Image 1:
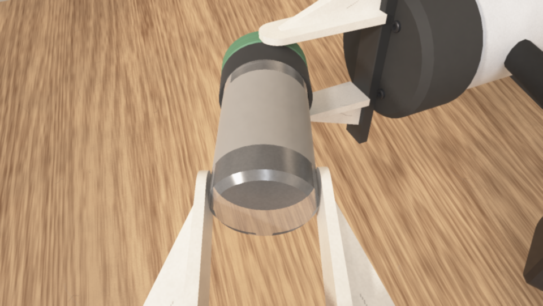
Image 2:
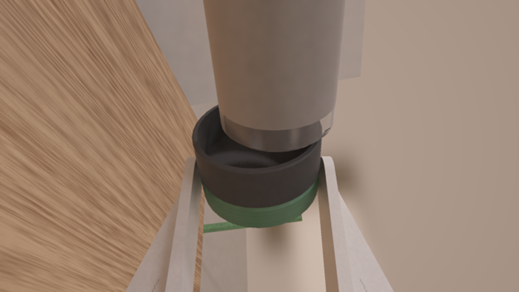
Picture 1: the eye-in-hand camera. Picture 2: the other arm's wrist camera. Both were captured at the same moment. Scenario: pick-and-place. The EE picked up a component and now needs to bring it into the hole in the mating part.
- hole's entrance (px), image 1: [266, 102]
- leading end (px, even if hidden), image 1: [265, 92]
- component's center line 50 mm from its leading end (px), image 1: [263, 197]
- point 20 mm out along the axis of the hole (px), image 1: [267, 136]
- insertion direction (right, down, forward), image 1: [-0.04, -0.73, 0.68]
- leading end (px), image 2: [277, 121]
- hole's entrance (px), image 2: [256, 127]
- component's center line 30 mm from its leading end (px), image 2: [274, 15]
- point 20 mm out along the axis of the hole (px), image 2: [251, 64]
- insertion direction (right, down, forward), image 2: [0.06, 0.77, 0.63]
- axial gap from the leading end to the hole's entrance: 2 mm
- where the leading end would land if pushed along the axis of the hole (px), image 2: [277, 126]
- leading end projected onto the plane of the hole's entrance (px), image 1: [265, 89]
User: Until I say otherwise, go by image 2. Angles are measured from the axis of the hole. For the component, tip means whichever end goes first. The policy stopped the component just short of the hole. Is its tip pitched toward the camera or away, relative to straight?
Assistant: Its tip is pitched toward the camera.
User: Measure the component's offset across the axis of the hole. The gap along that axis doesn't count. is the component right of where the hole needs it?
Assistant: yes
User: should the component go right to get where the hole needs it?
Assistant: no
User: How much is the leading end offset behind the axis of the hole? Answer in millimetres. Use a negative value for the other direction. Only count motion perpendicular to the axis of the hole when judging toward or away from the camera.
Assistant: 0
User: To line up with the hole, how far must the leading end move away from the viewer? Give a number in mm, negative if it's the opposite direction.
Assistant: 0
